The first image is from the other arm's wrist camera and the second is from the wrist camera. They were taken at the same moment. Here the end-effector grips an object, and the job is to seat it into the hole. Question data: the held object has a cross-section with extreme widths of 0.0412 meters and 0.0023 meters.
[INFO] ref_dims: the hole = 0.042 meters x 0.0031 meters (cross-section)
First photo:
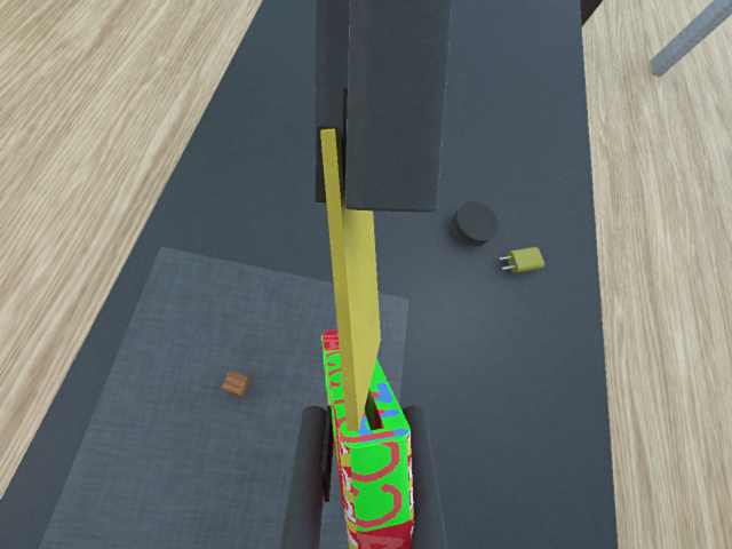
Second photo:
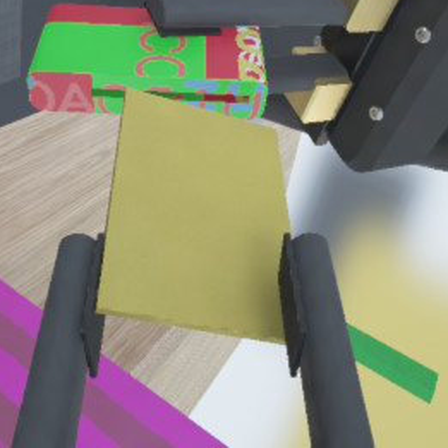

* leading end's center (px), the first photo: (367,375)
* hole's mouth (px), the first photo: (360,379)
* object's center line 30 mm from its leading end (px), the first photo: (358,252)
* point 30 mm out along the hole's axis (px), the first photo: (352,269)
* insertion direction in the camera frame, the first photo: [0.07, 0.97, 0.22]
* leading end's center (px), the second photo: (202,111)
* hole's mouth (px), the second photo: (171,96)
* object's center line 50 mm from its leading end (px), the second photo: (204,311)
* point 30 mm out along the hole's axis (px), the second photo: (166,193)
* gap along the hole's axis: 5.5 mm
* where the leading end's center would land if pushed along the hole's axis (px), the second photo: (202,95)
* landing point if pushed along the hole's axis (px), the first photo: (368,396)

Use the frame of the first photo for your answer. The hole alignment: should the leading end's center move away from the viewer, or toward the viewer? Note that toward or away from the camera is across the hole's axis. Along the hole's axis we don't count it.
away

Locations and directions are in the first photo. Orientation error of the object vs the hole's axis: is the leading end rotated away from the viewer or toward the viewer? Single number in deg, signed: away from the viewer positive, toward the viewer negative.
0

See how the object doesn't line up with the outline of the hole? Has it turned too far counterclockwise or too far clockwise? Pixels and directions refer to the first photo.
clockwise

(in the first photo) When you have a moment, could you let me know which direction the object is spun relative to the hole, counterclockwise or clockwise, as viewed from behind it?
Clockwise

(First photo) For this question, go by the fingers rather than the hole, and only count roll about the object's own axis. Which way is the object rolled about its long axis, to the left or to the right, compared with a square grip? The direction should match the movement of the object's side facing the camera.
left

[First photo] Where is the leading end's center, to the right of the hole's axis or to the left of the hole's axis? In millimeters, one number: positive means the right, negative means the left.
1.8

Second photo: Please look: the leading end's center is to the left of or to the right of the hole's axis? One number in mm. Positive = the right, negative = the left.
8.3

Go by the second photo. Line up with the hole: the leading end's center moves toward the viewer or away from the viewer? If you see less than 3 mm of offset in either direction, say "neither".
neither
